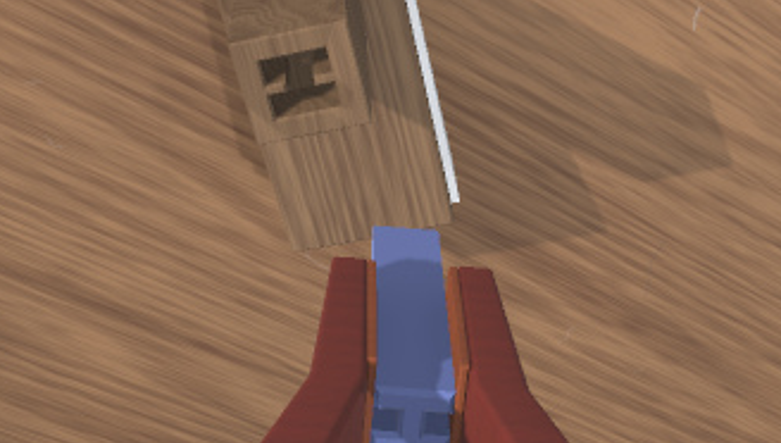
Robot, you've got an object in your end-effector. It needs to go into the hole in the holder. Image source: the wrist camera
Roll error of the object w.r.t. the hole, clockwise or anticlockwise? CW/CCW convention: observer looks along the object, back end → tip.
Clockwise

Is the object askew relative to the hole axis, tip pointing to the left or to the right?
Right

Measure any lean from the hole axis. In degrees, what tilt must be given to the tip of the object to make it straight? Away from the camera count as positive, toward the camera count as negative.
-6°

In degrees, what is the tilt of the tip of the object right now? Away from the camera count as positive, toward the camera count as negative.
+6°

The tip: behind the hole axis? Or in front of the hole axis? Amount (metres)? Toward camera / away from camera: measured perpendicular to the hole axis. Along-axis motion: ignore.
0.0177 m behind

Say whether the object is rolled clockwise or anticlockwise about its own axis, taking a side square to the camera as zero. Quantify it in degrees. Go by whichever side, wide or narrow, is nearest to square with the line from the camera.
8 degrees clockwise

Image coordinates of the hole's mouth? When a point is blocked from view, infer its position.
(300, 85)

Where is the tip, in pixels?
(402, 254)

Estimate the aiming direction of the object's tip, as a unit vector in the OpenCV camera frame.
[0.06, -0.35, 0.94]

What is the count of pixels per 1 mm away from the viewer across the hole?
5.2

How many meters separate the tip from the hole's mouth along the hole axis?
0.0239 m

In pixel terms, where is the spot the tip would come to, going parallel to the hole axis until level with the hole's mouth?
(394, 170)

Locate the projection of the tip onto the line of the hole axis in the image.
(298, 162)

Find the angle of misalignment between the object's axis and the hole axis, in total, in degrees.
6
